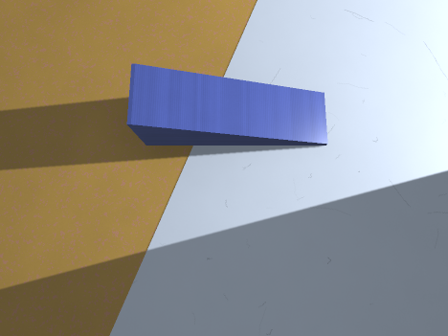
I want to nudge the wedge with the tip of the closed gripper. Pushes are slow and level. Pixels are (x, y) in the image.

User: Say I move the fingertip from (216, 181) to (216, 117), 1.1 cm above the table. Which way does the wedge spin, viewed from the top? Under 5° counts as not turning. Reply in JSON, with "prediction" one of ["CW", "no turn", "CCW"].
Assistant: {"prediction": "CCW"}
